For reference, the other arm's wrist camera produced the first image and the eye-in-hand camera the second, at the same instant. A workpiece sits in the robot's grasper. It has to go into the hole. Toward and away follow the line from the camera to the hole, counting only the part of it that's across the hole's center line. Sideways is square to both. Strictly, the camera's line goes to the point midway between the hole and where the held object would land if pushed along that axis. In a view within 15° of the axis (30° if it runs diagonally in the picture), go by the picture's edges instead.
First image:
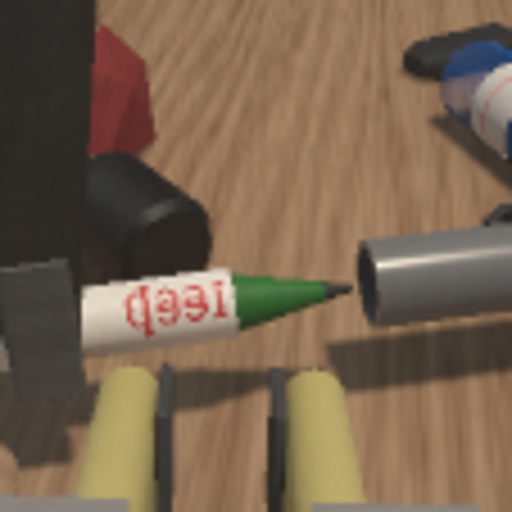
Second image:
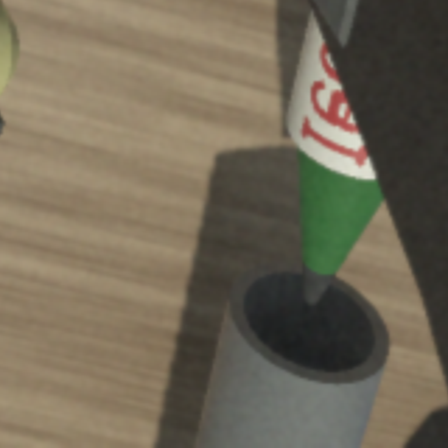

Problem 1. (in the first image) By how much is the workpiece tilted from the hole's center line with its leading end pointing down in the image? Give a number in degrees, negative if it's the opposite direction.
0

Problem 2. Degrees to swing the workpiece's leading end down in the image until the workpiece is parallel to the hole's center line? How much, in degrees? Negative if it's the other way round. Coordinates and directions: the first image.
0
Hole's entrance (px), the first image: (367, 284)
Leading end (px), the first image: (353, 288)
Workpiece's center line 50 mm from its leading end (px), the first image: (99, 321)
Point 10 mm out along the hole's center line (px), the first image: (318, 290)
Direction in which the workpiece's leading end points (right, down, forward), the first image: [0.98, -0.14, 0.13]
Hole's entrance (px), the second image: (308, 320)
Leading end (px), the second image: (310, 299)
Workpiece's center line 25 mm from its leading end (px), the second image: (354, 131)
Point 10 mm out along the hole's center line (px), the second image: (325, 256)
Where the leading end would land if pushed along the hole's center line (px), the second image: (305, 318)
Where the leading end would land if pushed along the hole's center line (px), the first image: (367, 286)
